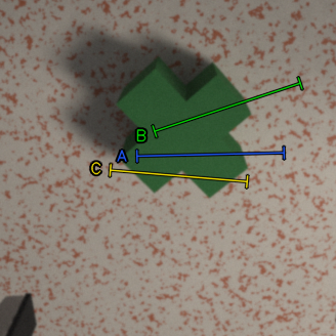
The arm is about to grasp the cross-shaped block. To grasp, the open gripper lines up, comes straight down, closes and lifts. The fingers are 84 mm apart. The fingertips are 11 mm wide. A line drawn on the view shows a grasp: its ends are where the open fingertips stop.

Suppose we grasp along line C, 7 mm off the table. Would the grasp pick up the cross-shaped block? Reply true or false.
false
